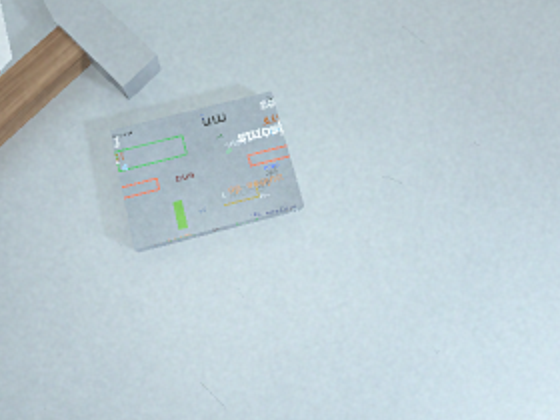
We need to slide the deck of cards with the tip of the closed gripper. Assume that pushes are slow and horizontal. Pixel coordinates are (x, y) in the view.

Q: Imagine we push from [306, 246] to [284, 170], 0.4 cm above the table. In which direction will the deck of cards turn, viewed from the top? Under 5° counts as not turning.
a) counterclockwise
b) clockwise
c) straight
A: a
